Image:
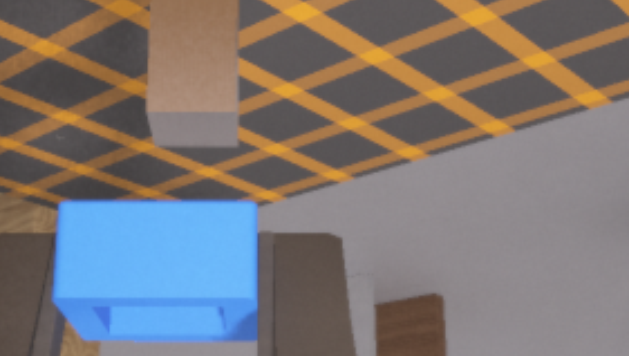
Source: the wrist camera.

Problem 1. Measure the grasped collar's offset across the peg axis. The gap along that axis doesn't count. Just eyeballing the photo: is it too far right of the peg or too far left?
It's too far left.
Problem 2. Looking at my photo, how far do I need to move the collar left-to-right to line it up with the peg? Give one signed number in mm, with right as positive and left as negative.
+2.8 mm
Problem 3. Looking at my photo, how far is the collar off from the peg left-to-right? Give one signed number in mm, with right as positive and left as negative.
-2.8 mm
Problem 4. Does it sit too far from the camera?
No.
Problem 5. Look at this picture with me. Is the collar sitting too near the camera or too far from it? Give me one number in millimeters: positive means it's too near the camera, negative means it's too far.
+6.9 mm
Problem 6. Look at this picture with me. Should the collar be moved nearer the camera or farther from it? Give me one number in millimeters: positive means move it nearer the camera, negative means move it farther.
-6.9 mm
